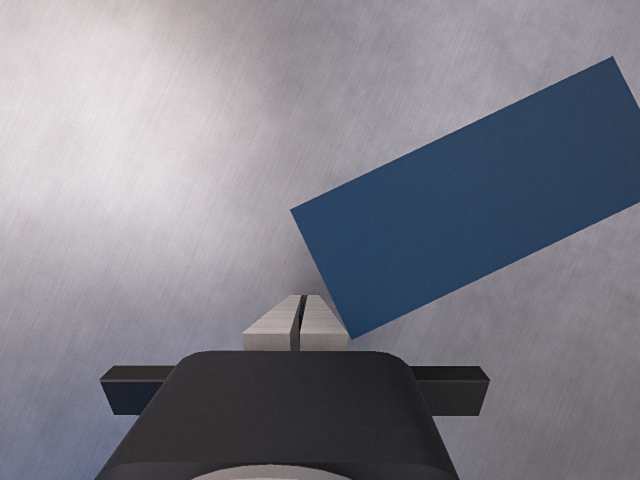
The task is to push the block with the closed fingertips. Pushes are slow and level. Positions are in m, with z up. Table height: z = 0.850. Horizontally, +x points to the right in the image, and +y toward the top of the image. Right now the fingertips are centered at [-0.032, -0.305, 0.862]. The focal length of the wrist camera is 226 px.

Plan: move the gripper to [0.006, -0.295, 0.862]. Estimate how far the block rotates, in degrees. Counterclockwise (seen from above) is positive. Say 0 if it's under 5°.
18
